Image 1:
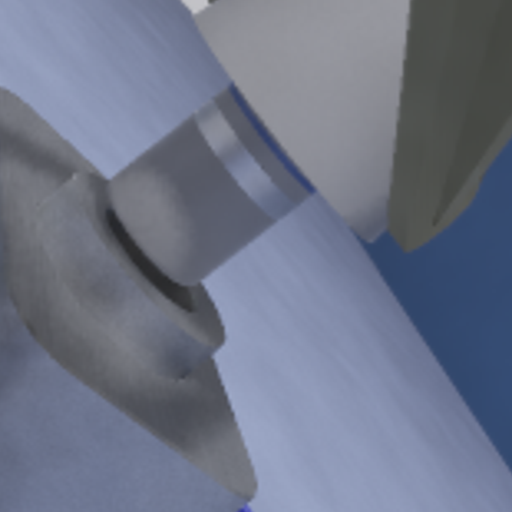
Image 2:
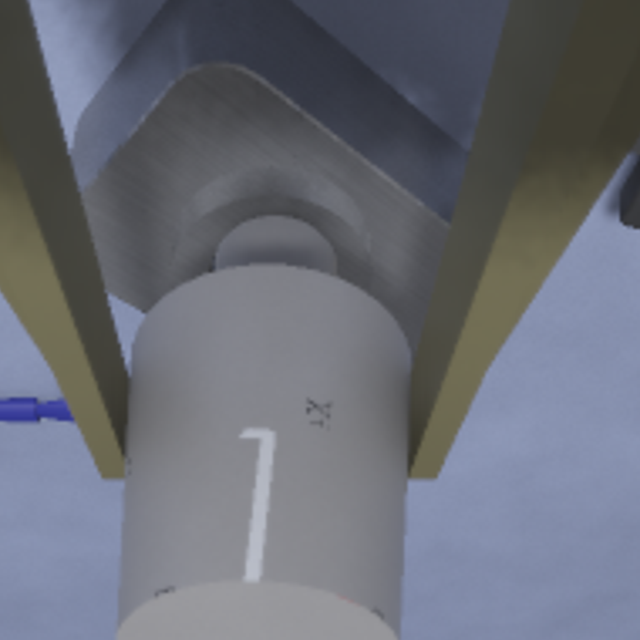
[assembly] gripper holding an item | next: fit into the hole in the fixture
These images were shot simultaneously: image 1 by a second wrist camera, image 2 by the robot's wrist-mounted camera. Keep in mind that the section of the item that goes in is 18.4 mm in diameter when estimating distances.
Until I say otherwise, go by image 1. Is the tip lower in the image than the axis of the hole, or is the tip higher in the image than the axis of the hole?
Higher
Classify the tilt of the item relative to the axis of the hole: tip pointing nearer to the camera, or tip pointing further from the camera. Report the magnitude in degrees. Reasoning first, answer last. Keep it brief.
If it were straight, the item would be seen about 77° from end-on
It's seen about 76° from end-on
Its back end leans 77 - 76 = 1° nearer to the camera, so its tip points further from the camera
Answer: Further, 1°
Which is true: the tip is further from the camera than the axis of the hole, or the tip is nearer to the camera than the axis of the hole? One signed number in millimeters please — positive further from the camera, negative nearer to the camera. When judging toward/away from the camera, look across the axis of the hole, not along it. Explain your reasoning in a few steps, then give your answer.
Image 1: tip at [150, 234], hole at [153, 257]
Image 2: tip at [275, 263], hole at [270, 279]
Let g be the gap along the axis, d the offset away from image 1's camera, and s the offset downward in image 1
s ≈ -2.7 mm
In image 1 it looks 1.7 mm out along the axis: 0.97 g + 0.24 d = 1.7
In image 2 it looks -2.4 mm out along the axis: 0.66 g + 0.71 d + 0.25 s = -2.4
Solving: g = 3.1 mm, d = -5.3 mm
Answer: -5.3
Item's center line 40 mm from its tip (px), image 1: [384, 50]
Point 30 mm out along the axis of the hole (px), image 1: [316, 121]
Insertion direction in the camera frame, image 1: [-0.77, 0.64, 0.04]
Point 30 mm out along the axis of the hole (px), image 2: [271, 425]
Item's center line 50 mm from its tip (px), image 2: [263, 537]
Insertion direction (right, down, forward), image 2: [0.00, -0.81, 0.59]
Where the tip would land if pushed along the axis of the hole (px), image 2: [275, 250]
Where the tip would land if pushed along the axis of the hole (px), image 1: [133, 248]
